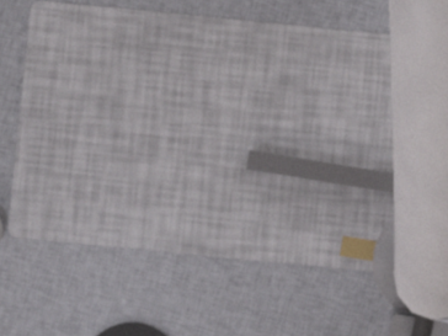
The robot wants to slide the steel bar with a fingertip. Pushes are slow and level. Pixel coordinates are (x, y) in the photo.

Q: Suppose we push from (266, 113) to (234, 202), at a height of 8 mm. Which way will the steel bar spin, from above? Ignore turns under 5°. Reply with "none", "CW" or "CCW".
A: CCW
